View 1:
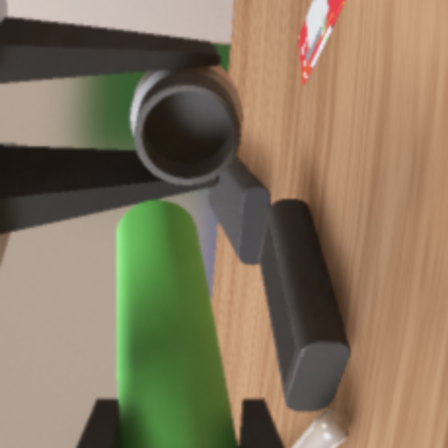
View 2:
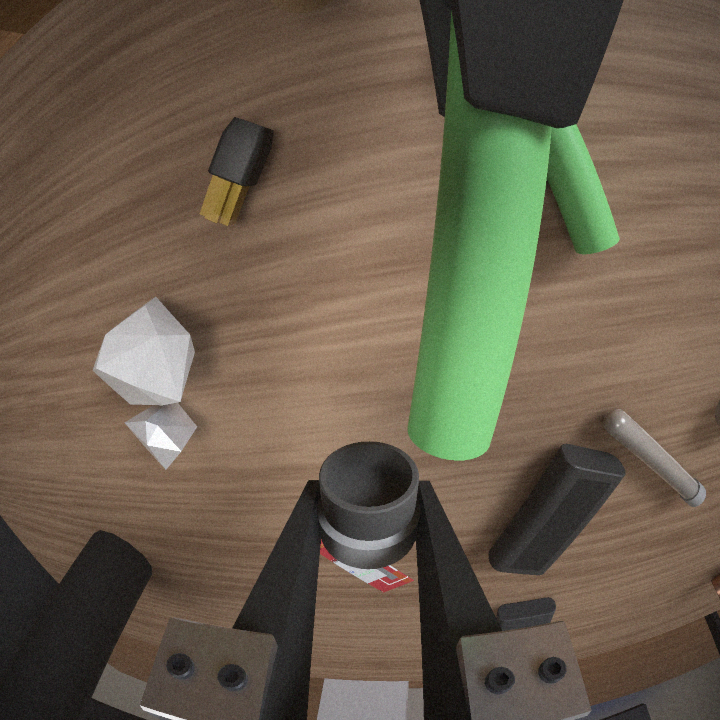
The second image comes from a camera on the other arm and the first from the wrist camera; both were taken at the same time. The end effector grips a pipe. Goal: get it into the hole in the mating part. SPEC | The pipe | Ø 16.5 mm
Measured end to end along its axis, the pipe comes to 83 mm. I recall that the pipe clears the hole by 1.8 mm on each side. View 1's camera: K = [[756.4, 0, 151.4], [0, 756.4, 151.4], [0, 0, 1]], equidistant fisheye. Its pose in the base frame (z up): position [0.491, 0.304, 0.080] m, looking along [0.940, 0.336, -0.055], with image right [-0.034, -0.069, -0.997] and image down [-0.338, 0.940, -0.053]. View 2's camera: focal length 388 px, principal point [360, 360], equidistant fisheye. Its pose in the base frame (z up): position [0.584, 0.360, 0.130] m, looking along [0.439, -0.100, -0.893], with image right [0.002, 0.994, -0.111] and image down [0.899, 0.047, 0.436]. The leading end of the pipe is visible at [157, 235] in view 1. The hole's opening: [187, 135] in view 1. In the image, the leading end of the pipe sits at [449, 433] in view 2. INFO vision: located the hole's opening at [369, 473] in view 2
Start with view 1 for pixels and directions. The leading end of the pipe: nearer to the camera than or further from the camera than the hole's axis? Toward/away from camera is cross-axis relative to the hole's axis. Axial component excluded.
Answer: Further
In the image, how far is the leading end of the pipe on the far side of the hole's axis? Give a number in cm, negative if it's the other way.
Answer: 1.56
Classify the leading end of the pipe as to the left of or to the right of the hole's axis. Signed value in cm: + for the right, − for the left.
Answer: -0.60
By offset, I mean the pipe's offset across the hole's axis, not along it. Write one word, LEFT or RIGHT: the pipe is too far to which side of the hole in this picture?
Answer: LEFT
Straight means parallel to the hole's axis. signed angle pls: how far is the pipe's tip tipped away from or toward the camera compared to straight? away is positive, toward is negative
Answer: -4°
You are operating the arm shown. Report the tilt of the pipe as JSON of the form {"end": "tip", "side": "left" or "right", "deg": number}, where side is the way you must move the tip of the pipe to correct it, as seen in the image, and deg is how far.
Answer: {"end": "tip", "side": "right", "deg": 4}
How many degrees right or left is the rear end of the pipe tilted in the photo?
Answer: 4° right.
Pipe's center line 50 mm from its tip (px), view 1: [173, 403]
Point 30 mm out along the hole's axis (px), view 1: [189, 188]
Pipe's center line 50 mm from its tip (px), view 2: [495, 156]
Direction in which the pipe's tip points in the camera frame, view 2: [-0.07, 0.90, 0.43]
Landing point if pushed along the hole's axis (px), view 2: [438, 493]
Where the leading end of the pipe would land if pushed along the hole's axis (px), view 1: [159, 201]
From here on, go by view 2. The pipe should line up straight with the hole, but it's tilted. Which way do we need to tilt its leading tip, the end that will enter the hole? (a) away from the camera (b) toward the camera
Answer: a
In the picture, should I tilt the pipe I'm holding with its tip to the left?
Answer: No
